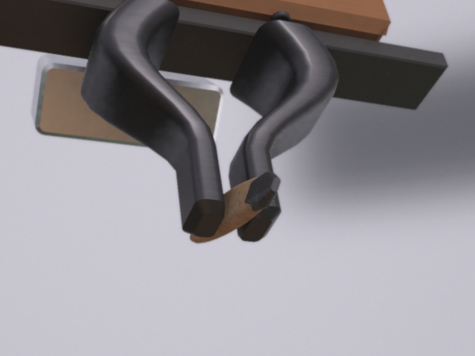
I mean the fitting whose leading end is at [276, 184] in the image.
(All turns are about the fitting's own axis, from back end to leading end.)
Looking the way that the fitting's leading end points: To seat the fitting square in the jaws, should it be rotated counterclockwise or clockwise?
clockwise
